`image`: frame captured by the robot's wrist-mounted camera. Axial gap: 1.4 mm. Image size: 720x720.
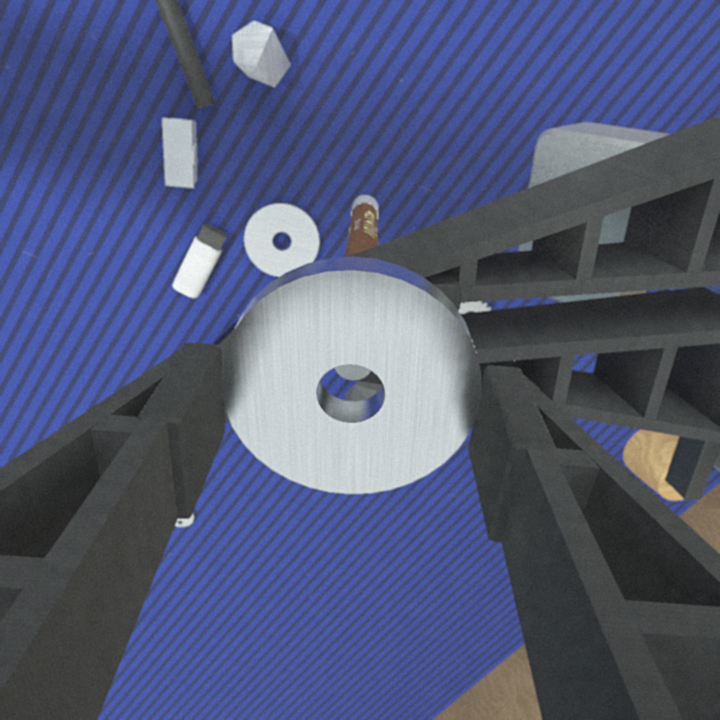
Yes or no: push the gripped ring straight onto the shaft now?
Yes. It's lined up and straight, so guide it straight on.
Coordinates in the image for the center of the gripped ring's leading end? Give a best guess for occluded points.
[352, 374]
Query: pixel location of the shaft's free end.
[353, 363]
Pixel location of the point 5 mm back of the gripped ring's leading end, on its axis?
[351, 388]
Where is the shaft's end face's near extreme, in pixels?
[354, 345]
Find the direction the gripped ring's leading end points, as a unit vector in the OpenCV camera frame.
[0.03, -0.48, 0.88]
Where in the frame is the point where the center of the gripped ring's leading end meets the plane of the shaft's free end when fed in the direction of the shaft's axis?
[352, 370]
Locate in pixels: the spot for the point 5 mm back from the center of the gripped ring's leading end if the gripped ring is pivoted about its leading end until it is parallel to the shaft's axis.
[351, 388]
